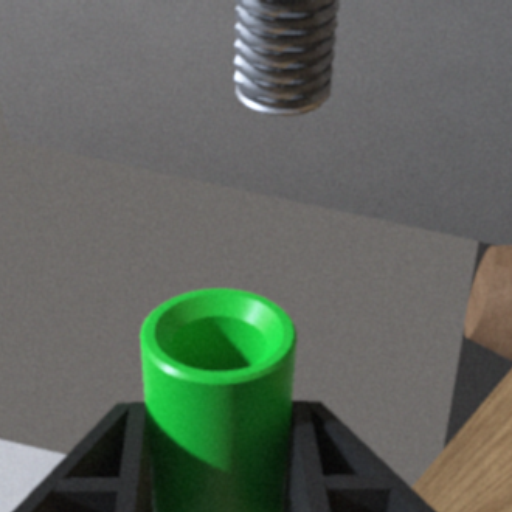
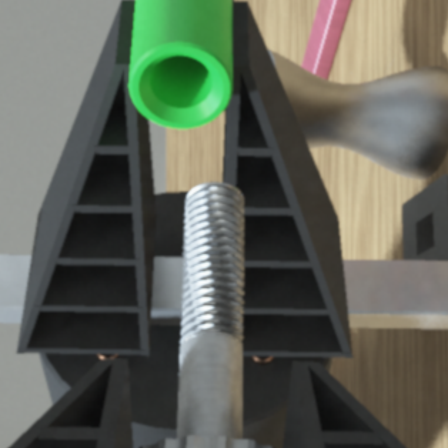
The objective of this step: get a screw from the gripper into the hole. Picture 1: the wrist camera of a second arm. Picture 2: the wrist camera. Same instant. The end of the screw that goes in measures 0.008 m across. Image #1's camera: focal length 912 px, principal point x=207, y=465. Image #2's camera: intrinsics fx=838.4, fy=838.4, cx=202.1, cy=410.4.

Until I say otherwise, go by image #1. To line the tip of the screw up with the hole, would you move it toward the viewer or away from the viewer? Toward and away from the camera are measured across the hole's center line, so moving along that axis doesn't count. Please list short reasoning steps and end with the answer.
Image #1: leading end at x=282, y=92, hole at x=218, y=330
Image #2: leading end at x=214, y=199, hole at x=180, y=89
Let g be the gap along the axis, d the offset away from image #1's camera, and s the offset to the right in image #1
s ≈ 5.1 mm
In image #1 it looks 19.2 mm out along the axis: 0.8 g + 0.59 d - 0.02 s = 19.2
In image #2 it looks 13.6 mm out along the axis: 0.62 g - 0.78 d + 0.01 s = 13.6
Solving: g = 23.3 mm, d = 1.1 mm
Answer: toward

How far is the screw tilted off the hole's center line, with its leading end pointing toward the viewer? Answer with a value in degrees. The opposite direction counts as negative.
-7

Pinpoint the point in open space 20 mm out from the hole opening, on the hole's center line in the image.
x=219, y=135

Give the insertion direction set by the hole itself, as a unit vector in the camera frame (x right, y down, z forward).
[0.01, 0.71, 0.71]

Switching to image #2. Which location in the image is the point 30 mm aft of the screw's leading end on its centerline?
x=210, y=401

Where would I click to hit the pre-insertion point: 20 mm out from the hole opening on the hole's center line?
x=177, y=186

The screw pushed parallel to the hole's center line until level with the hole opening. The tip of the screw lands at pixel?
x=215, y=85

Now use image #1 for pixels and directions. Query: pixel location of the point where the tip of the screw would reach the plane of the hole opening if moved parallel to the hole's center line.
x=270, y=325
